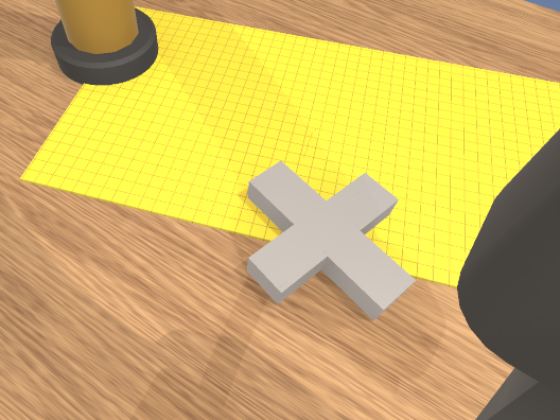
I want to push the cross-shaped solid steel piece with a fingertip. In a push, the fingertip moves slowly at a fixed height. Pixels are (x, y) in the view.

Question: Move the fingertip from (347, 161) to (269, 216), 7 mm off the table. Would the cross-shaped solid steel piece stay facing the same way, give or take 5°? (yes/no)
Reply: no
